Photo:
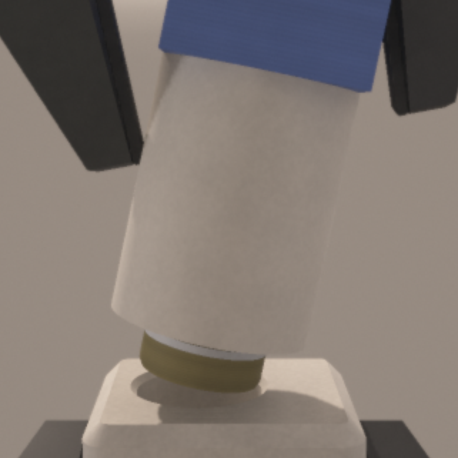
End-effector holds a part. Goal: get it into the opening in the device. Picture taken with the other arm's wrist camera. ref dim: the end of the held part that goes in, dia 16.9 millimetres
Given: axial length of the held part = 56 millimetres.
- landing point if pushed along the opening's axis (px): (199, 396)
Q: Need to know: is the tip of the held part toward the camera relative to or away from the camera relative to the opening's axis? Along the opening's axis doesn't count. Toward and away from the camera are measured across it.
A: toward
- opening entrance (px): (199, 384)
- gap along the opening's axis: 3.4 mm
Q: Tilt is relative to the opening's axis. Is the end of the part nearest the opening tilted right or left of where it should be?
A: left
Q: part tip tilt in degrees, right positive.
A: -12
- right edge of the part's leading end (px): (256, 383)
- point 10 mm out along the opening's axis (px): (199, 314)
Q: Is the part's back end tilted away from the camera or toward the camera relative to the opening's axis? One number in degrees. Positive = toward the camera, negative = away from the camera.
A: -1
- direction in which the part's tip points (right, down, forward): [-0.20, 0.98, 0.04]
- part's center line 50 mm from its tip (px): (273, 10)
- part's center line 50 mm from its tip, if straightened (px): (197, 1)
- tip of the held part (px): (198, 372)
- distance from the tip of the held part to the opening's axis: 5.4 mm
